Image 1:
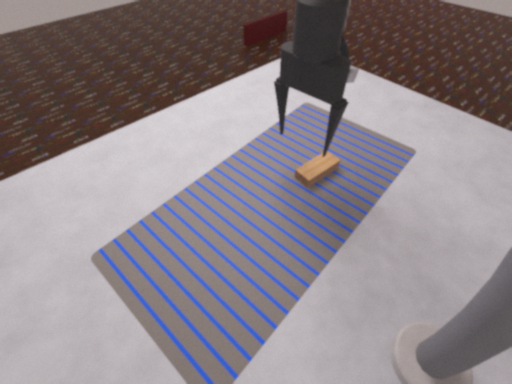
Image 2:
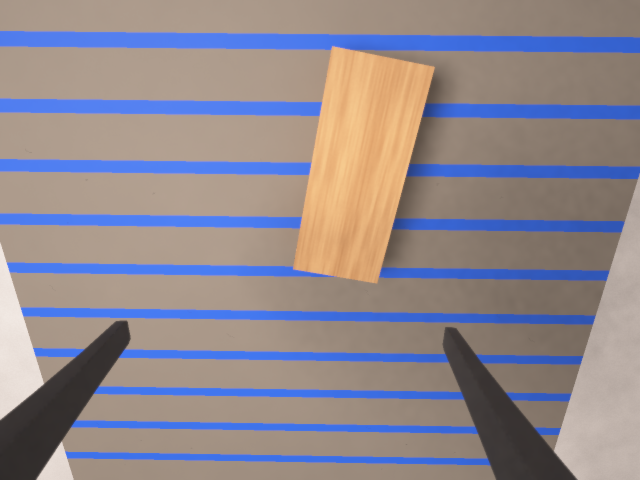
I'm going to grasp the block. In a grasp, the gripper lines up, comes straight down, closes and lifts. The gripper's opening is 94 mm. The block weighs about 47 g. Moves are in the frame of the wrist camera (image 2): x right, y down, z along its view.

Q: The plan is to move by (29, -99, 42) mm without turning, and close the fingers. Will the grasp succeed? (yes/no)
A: yes

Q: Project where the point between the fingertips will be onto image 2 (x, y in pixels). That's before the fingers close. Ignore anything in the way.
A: (365, 64)

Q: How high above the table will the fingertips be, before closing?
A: 6 mm

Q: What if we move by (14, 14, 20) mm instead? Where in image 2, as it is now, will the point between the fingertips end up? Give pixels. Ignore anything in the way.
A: (332, 360)

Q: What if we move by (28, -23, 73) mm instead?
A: (356, 250)

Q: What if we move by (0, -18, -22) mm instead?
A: (278, 281)

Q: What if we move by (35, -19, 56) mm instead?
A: (378, 261)
